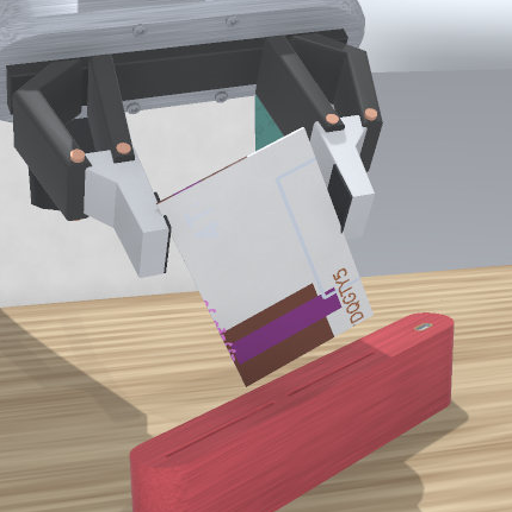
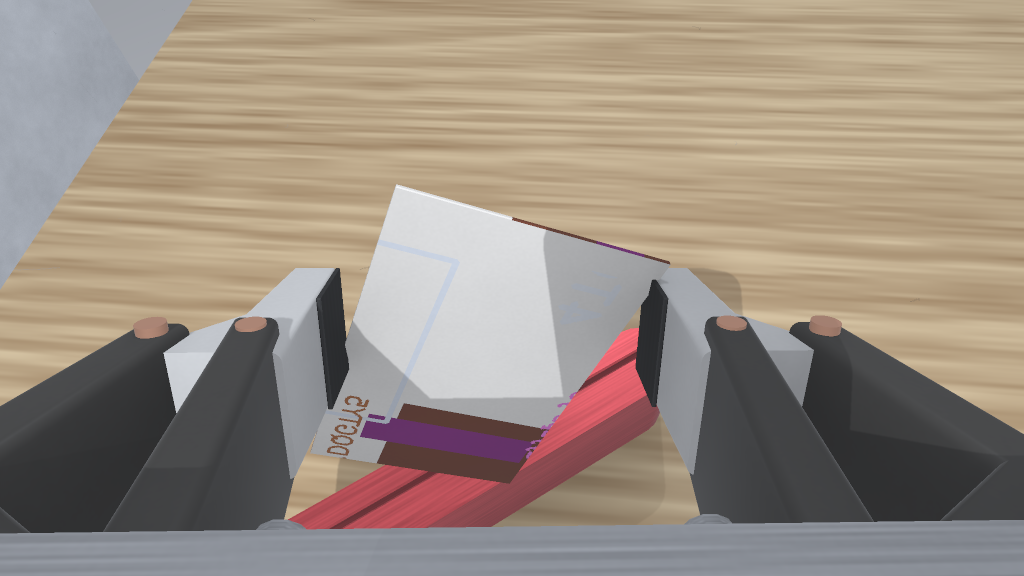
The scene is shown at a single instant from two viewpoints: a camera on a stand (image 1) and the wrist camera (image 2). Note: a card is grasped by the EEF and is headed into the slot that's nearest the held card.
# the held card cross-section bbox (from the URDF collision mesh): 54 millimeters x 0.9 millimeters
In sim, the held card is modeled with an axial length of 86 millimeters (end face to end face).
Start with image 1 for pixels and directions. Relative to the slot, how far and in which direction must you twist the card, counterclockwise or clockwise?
Twist it 30° counterclockwise.

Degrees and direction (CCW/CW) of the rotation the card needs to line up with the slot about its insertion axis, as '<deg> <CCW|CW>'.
30 CCW

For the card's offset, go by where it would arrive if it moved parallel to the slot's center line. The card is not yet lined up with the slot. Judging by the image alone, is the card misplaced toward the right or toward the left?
Toward the left

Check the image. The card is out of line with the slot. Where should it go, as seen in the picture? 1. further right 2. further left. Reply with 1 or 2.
1

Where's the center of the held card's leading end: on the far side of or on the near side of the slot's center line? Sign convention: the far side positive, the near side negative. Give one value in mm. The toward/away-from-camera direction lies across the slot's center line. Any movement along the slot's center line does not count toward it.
-9

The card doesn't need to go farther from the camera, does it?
Yes, it does.

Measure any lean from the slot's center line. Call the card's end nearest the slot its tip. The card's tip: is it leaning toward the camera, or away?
away

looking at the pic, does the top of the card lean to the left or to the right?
left
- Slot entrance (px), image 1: (333, 372)
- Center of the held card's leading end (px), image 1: (310, 350)
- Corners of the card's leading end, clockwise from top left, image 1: (248, 384), (369, 315), (370, 317), (249, 385)
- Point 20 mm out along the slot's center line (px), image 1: (333, 322)
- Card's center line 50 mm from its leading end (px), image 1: (266, 248)
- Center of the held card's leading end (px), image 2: (414, 468)
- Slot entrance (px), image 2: (379, 502)
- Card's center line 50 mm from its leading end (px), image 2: (476, 350)
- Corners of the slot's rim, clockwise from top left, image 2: (286, 552), (463, 450), (465, 455), (289, 557)
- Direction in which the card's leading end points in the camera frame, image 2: [-0.37, 0.69, 0.62]
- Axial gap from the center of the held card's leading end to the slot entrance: 12 mm
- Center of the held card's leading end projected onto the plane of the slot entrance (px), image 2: (421, 482)
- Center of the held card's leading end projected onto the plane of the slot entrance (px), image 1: (310, 381)
